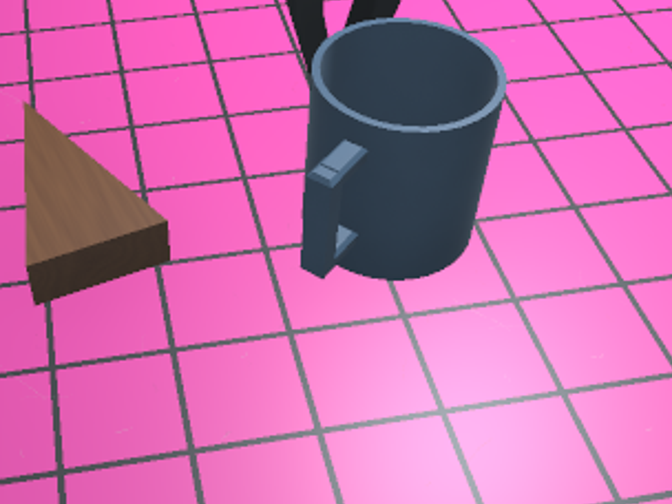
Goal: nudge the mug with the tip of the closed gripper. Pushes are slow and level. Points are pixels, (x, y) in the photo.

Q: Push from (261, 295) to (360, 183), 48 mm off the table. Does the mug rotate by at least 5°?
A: No.
